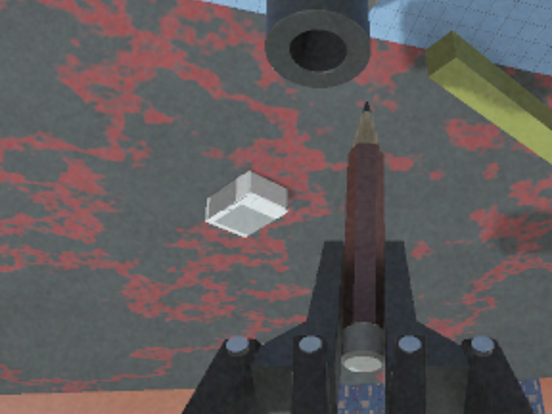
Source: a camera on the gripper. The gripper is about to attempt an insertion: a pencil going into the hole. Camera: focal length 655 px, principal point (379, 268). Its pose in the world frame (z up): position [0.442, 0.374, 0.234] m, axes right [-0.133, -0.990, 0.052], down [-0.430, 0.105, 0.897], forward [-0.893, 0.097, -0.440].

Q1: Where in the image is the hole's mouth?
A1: (318, 52)
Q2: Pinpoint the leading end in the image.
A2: (366, 102)
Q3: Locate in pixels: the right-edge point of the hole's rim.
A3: (346, 51)
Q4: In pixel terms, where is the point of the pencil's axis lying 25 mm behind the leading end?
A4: (366, 161)
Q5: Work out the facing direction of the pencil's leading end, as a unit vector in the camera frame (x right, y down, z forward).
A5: [0.00, -0.83, 0.55]
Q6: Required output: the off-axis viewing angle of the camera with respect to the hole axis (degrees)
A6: 46
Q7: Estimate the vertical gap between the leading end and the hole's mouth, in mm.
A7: 0.2
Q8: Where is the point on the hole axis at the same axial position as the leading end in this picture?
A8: (318, 53)
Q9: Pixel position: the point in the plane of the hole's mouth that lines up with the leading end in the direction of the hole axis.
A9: (366, 102)
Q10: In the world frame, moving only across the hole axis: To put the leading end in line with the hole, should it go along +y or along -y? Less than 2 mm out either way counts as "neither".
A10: +y
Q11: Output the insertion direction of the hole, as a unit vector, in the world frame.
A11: [0.00, 0.00, -1.00]
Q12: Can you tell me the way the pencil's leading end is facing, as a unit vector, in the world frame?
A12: [-0.13, -0.03, -0.99]
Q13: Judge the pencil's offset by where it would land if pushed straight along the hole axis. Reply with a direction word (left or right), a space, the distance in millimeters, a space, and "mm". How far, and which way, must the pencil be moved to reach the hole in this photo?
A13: left 14.1 mm
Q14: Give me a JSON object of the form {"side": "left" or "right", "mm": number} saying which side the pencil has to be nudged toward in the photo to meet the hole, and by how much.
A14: {"side": "left", "mm": 14.1}
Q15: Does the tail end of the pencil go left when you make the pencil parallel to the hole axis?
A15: No
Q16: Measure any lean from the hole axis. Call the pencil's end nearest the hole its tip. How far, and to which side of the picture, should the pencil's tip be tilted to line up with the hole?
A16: 3° to the left
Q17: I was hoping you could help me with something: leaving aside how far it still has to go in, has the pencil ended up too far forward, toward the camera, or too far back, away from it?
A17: back
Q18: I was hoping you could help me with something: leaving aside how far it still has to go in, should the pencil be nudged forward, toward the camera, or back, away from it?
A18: forward
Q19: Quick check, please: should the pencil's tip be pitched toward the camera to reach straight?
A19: Yes
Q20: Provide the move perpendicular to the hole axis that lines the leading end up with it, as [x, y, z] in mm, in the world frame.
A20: [23.9, 10.5, 0.0]
